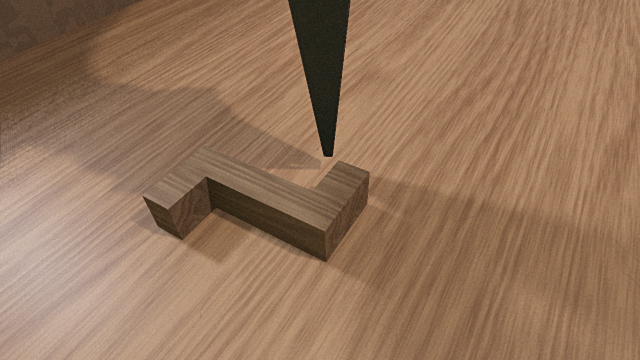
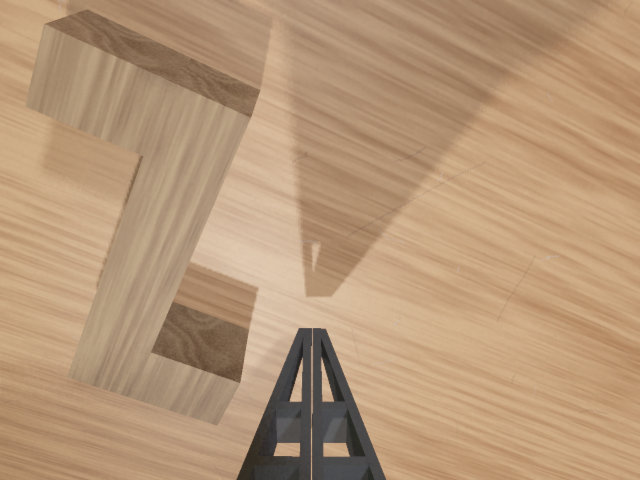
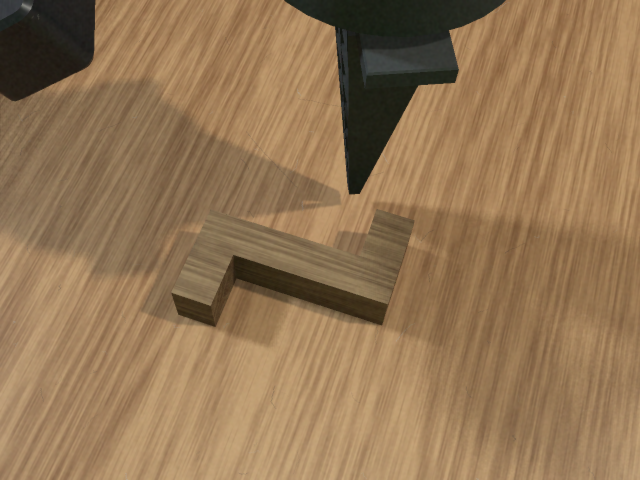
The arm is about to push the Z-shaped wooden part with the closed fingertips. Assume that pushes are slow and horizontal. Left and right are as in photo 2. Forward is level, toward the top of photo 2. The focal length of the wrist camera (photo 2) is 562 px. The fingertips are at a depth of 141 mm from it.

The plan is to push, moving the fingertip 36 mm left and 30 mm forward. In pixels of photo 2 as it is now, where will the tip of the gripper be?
(151, 229)

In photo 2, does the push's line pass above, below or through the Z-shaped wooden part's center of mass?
Through it

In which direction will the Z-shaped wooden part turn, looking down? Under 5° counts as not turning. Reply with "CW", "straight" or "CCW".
straight
